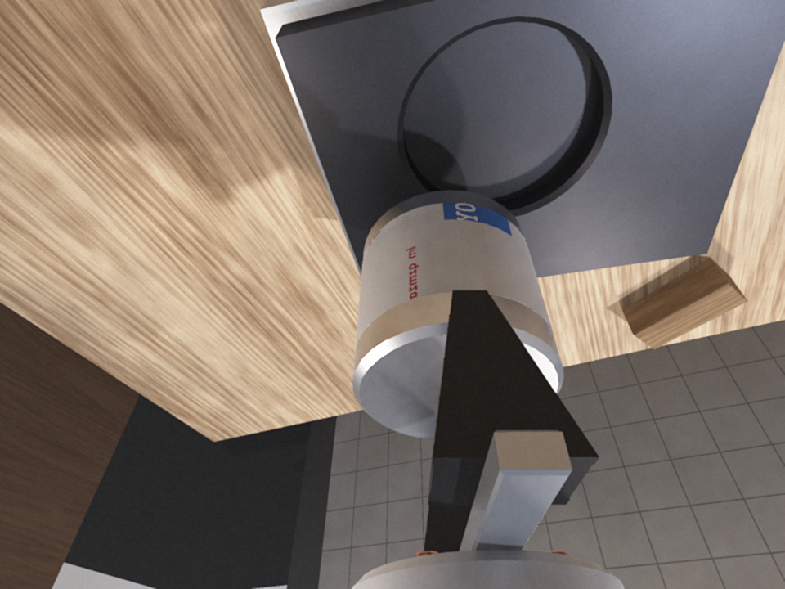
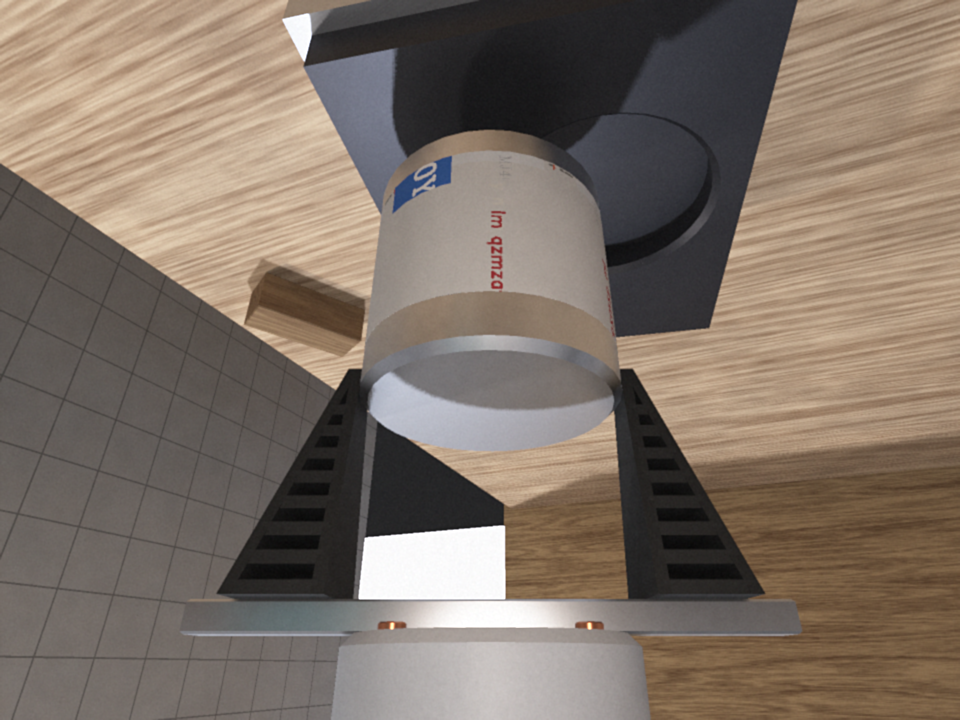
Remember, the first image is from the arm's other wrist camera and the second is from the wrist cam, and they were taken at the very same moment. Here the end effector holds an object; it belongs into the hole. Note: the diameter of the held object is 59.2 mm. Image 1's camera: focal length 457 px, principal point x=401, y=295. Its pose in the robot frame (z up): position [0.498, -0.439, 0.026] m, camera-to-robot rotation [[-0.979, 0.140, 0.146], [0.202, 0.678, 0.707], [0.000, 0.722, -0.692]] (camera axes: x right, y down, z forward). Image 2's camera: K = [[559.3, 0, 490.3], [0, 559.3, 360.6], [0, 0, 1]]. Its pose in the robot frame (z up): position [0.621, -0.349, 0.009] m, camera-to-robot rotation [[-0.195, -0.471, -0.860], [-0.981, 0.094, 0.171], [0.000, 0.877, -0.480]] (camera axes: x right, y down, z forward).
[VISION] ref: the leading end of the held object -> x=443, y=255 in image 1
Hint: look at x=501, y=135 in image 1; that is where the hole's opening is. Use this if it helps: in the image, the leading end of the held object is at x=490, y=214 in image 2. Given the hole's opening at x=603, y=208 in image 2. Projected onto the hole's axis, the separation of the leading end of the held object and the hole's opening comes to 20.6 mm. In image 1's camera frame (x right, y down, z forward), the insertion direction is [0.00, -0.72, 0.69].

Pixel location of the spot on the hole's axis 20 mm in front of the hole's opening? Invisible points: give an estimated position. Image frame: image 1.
x=511, y=165

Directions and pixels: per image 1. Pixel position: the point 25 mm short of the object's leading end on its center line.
x=448, y=305

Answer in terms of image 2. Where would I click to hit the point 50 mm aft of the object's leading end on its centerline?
x=490, y=373

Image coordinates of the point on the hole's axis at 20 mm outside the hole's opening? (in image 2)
x=609, y=257

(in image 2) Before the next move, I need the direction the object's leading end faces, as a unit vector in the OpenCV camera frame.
[0.00, -0.88, 0.48]

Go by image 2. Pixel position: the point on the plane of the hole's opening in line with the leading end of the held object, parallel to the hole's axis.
x=490, y=162

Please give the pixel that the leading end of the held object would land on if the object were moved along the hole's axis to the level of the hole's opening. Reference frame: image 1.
x=440, y=221

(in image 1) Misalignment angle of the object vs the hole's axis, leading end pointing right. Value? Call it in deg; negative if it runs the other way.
0

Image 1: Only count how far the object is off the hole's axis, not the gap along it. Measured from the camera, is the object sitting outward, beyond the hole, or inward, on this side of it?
Outward

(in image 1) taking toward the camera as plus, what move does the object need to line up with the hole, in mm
+30.7 mm

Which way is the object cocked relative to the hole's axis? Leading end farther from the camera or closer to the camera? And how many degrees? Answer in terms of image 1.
0°

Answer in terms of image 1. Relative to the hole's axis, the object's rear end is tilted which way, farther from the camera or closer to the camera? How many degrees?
0°

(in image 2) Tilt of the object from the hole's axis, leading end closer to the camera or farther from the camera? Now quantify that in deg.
0°

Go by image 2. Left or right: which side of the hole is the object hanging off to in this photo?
left
